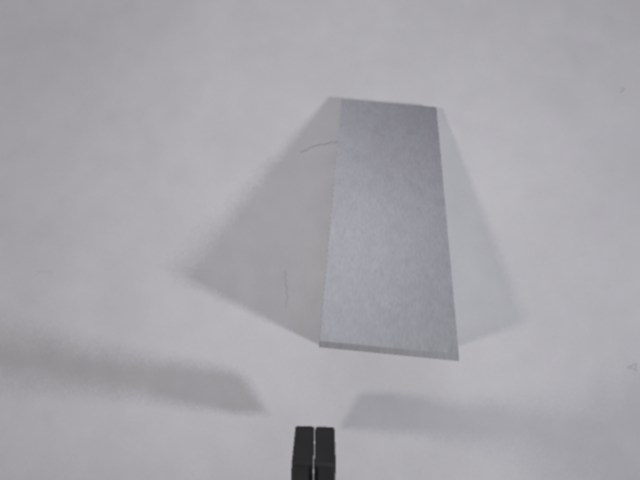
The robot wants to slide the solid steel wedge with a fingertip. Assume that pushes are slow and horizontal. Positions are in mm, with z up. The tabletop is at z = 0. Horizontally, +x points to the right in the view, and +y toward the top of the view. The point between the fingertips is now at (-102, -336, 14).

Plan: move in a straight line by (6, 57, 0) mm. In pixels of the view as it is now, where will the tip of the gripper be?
(331, 268)

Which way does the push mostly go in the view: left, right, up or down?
up

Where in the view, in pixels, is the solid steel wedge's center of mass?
(384, 244)

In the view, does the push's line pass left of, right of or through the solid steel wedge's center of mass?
Left of it

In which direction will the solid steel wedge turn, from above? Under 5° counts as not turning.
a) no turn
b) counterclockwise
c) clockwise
c
